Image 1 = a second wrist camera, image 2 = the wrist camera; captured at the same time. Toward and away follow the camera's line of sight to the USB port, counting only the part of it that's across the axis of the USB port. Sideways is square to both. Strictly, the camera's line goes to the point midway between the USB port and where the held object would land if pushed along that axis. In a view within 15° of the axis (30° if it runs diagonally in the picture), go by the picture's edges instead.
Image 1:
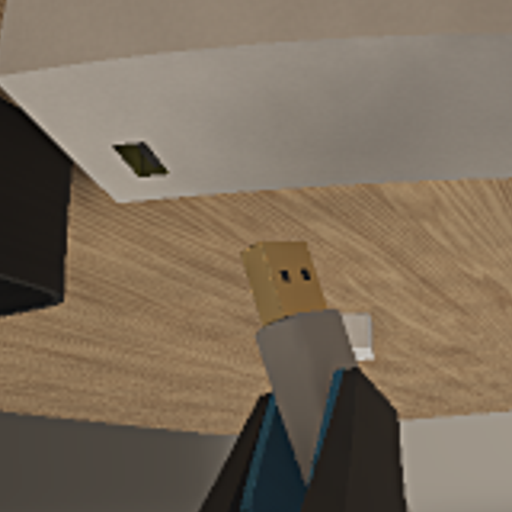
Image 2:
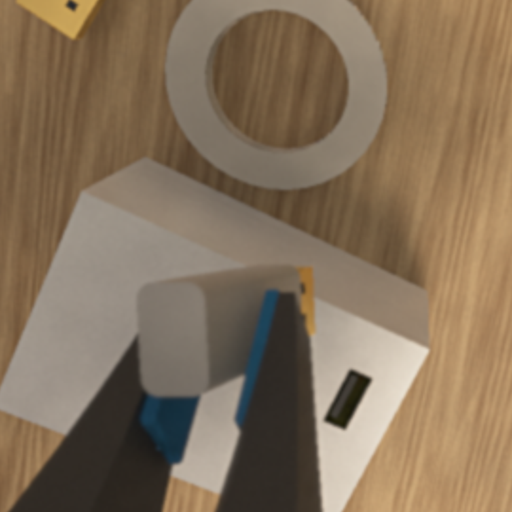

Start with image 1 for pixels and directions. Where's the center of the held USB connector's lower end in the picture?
(273, 245)
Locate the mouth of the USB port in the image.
(141, 160)
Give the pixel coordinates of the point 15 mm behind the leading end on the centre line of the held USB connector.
(303, 338)
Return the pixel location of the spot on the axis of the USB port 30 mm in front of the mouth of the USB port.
(135, 378)
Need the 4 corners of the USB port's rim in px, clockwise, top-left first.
(110, 145), (145, 141), (170, 174), (138, 177)
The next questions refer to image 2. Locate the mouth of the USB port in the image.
(347, 399)
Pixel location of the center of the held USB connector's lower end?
(302, 300)
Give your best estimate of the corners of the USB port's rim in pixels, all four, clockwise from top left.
(349, 367), (373, 378), (345, 431), (322, 421)
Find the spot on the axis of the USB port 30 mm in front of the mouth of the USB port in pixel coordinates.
(333, 478)
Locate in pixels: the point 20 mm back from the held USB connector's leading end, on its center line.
(256, 314)
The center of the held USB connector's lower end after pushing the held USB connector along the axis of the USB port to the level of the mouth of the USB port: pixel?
(308, 285)
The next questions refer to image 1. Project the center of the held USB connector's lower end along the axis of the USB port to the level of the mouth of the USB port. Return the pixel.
(274, 192)
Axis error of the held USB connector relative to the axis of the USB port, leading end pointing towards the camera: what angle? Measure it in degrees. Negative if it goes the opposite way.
1
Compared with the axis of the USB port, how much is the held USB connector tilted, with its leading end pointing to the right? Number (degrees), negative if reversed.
-17
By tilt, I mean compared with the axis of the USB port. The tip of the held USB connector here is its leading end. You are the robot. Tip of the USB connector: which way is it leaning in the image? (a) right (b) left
b
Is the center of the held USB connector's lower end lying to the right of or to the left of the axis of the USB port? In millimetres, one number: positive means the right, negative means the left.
20.1
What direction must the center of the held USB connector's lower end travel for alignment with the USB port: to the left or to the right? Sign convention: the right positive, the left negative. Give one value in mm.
-20.1
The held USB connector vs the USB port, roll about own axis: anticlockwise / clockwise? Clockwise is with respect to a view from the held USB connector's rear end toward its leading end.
anticlockwise
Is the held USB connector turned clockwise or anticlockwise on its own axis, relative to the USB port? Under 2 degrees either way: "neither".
anticlockwise
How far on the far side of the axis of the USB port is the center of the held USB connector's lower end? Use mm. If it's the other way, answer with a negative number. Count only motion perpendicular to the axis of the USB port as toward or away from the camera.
13.1
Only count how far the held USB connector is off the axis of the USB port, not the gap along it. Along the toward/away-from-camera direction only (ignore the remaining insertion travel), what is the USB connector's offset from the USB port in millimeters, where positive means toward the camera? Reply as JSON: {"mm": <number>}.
{"mm": -13.1}
